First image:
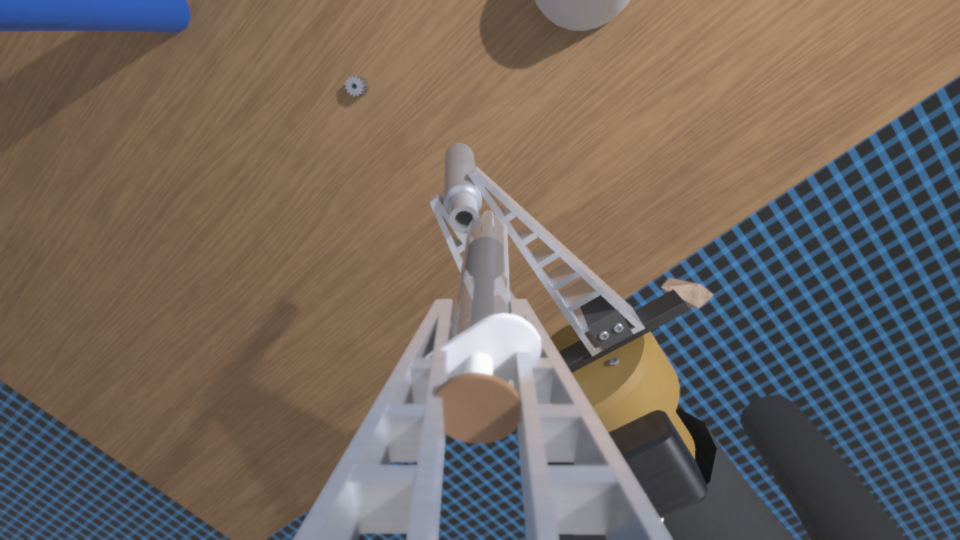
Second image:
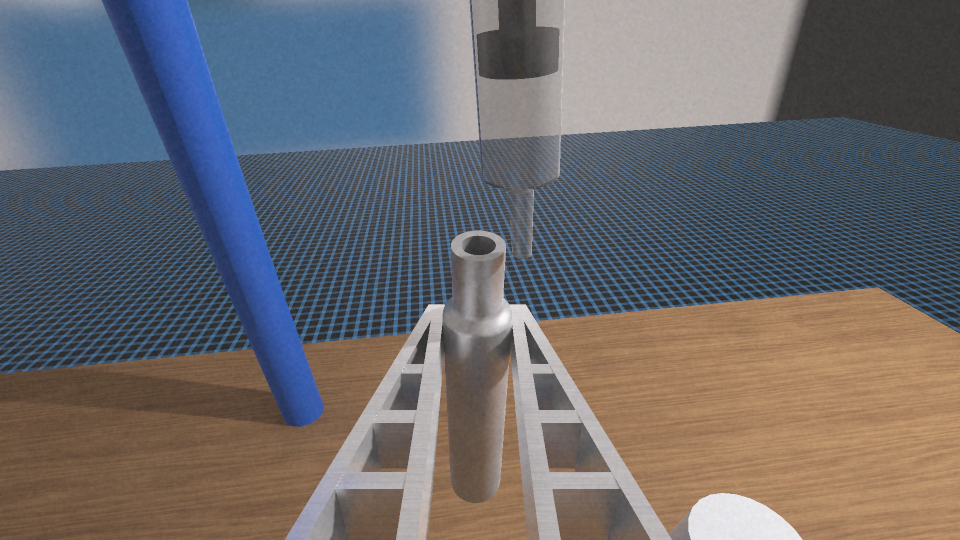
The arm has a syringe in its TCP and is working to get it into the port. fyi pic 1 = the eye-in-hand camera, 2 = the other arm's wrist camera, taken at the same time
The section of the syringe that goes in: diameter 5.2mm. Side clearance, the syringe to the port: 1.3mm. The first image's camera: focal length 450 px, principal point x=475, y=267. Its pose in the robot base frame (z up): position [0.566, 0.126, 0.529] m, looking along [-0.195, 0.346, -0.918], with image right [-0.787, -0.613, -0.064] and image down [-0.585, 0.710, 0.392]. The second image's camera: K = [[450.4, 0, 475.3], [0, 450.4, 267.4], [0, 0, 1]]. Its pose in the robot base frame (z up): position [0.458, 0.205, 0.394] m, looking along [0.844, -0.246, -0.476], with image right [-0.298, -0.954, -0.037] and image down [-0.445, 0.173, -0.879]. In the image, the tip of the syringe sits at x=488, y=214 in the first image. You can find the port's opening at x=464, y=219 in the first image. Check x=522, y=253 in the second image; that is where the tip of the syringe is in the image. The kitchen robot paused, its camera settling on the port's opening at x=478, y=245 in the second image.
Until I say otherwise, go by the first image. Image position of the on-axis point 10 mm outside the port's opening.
x=464, y=229

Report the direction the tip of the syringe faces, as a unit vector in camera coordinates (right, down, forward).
[0.05, -0.47, 0.88]

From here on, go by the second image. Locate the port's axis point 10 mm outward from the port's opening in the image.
x=478, y=205

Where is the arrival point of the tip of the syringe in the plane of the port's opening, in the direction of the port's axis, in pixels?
x=521, y=255

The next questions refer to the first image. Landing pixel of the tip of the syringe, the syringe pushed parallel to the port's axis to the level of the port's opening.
x=488, y=214

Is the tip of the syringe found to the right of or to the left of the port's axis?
right

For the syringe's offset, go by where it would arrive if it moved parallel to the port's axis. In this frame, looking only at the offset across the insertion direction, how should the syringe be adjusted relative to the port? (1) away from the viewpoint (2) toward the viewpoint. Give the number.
1

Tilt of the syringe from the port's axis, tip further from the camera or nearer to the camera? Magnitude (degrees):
1° further

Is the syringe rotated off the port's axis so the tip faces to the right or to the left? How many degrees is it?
6° right

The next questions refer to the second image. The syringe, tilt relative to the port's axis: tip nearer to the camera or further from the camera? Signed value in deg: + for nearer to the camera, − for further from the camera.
3

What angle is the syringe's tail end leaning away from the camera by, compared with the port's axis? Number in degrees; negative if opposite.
3

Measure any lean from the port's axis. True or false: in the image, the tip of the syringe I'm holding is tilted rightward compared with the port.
True

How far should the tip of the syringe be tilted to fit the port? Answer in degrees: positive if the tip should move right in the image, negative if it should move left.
-5°
